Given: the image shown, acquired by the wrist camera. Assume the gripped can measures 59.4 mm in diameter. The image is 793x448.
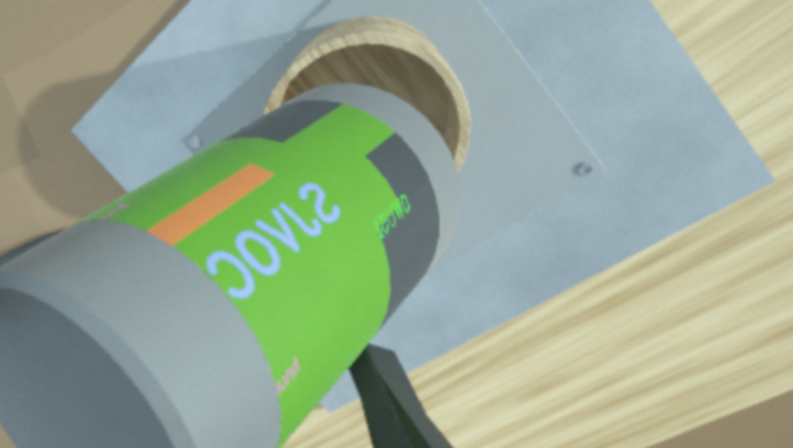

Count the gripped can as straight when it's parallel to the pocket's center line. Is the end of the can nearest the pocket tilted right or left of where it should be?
right
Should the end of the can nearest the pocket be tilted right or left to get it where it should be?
left
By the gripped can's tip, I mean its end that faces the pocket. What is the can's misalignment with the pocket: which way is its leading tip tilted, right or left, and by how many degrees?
Right, 23 degrees
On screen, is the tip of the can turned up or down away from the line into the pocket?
up
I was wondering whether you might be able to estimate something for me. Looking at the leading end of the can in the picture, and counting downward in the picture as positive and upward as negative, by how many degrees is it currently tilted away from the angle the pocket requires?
-8°
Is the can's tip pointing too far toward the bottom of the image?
No
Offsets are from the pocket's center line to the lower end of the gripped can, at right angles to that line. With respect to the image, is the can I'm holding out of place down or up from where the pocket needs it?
down
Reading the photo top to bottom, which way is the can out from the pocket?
Toward the bottom
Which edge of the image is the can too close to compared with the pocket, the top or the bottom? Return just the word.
bottom
